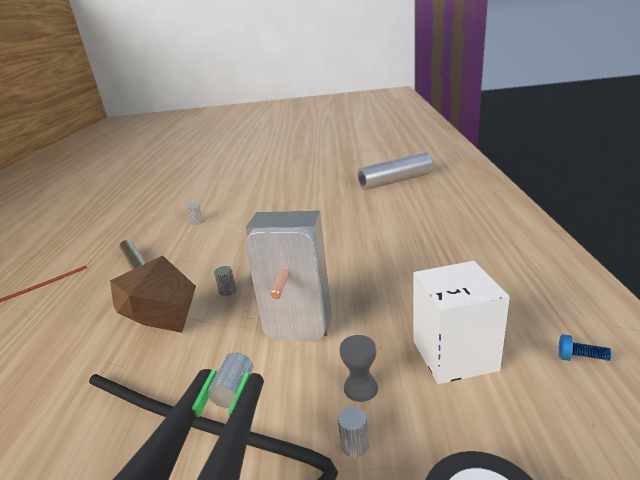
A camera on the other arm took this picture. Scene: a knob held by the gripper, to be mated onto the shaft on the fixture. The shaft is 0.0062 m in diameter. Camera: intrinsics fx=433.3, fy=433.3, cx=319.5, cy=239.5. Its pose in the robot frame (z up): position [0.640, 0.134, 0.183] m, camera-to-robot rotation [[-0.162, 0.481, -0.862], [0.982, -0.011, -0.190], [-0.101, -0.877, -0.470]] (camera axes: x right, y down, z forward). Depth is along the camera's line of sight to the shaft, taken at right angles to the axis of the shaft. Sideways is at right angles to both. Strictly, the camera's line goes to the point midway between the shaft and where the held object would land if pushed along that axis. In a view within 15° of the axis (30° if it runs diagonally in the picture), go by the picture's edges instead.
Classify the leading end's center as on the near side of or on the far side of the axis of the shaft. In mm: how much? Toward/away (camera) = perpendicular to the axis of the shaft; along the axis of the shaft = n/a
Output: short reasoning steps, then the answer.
Leading end at (239, 363), shaft at (275, 295)
Gap along the axis ≈ 52.9 mm
Pushed straight on, it lands at (268, 298)
Its miss has a component of 5.5 px to the far side
Scale that way ≈ 1.32 px/mm
Offset = 5.5 / 1.32 = 4.2 mm
=> 4.2 mm to the far side
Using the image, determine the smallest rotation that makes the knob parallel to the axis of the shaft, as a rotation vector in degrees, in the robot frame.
[0, 0, 2]
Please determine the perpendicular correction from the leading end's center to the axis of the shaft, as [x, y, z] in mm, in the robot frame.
[0.0, 4.7, 2.2]
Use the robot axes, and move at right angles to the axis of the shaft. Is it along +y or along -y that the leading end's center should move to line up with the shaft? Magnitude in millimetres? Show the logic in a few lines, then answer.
Move right ≈ 3.2 mm, along [0.00, 0.89, -0.46]
Move to the far side ≈ -4.1 mm, along [0.00, -0.46, -0.89]
y: 3.2 × 0.89 + -4.1 × -0.46 = 4.7 mm
=> 4.7 mm +y
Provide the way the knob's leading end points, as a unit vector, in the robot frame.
[-1.00, 0.04, 0.00]
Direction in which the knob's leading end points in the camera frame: [0.20, -0.48, 0.85]
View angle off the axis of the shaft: 39°
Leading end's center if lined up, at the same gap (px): (247, 360)
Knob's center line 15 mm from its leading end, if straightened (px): (228, 387)
